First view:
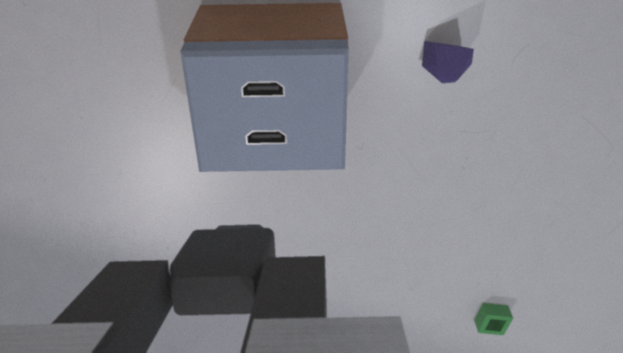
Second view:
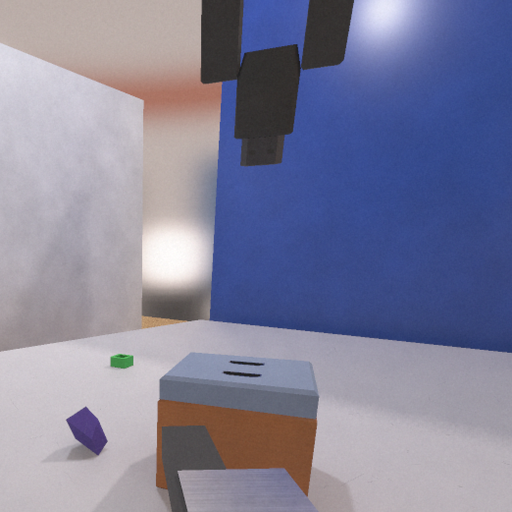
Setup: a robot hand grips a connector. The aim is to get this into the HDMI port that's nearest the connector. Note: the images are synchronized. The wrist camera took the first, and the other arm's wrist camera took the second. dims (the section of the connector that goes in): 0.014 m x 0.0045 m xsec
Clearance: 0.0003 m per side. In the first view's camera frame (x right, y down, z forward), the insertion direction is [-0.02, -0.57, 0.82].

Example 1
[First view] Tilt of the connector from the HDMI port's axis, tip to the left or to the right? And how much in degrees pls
6° right
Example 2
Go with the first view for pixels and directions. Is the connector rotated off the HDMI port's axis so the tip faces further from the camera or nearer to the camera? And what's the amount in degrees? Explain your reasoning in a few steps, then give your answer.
Tip at [239, 233]
30 mm back along its center line: [215, 290]
If it were straight, that would be at [226, 334]
The difference has a component of 34.8 px nearer to the camera
At about 3.48 px/mm, that's 34.8 / 3.48 = 10.0 mm
Its tail end leans asin(10.0 / 30) = 19° that way, so its tip points further from the camera
Answer: 19° further
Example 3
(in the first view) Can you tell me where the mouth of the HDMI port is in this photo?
[262, 89]
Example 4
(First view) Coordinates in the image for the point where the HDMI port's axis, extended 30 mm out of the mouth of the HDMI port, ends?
[257, 131]
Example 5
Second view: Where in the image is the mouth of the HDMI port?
[241, 374]
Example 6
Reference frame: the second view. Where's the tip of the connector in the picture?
[260, 164]
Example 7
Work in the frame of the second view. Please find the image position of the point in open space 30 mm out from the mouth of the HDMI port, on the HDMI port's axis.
[246, 300]
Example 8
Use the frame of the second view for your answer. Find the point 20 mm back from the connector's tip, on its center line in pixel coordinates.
[266, 97]
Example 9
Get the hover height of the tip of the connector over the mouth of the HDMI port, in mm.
78.5
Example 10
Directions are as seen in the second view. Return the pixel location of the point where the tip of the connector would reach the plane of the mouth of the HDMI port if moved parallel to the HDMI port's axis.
[244, 374]
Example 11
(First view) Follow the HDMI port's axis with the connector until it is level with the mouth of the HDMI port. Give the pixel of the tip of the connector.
[259, 89]
